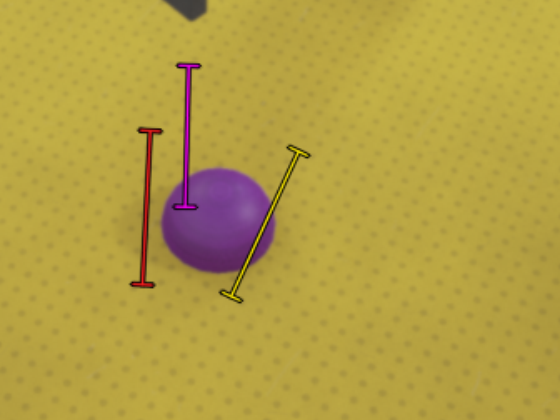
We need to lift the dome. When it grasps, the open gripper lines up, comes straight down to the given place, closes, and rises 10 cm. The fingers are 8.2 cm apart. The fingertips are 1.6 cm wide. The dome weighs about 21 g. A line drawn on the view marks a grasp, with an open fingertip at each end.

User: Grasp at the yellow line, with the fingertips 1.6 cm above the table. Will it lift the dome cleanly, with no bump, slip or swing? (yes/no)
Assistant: no
